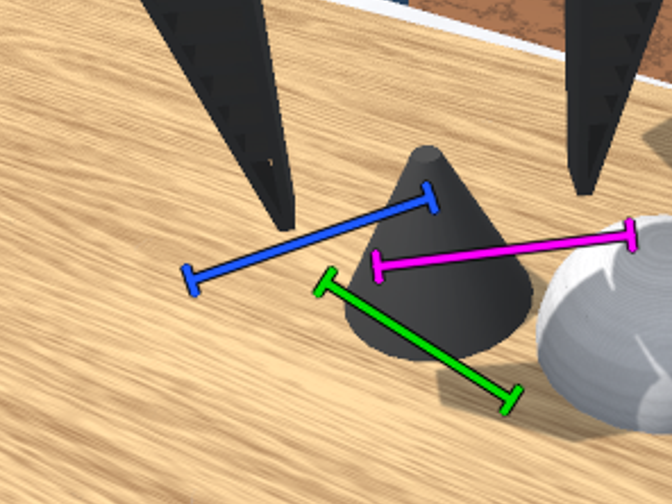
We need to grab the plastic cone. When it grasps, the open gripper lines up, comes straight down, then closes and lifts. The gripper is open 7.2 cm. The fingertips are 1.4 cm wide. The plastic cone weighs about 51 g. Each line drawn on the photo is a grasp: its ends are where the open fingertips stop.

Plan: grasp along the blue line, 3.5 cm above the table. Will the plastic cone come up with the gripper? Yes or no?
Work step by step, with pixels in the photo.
Open fingertips: (190, 280) and (430, 197)
Way in: a finger hits the plastic cone at (439, 157).
Answer: No
